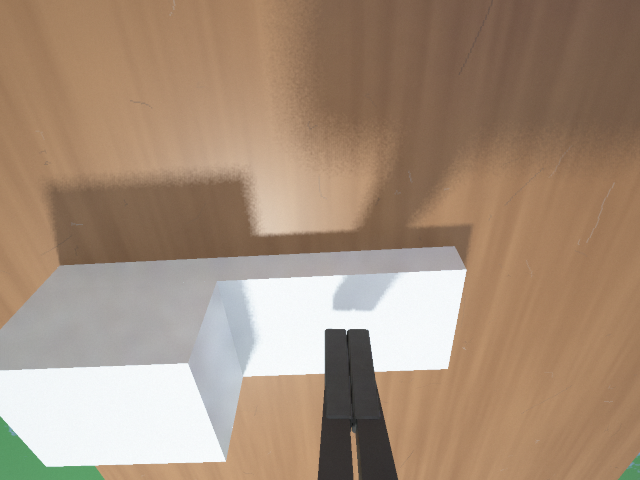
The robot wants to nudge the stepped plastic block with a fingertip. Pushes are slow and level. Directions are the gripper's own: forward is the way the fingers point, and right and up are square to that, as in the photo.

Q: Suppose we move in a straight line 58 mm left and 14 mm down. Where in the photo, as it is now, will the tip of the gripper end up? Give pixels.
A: [180, 361]

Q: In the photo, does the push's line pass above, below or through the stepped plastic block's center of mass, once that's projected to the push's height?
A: Through it

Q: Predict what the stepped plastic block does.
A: It slides along with almost no turn.

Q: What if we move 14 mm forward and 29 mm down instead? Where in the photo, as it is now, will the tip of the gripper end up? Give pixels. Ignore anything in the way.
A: [339, 359]
